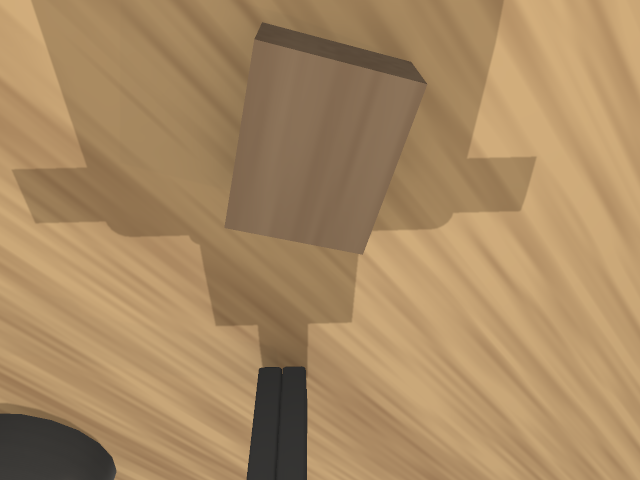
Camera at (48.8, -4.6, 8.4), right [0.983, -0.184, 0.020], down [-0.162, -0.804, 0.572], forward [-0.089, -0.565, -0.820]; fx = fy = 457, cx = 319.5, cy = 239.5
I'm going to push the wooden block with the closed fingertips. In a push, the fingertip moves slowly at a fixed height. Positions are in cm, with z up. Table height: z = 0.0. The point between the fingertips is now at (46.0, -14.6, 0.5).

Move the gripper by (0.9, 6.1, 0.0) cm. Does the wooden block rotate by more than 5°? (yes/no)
yes

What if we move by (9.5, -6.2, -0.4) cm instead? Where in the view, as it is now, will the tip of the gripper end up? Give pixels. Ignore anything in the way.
(603, 451)

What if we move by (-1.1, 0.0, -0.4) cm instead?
(246, 378)
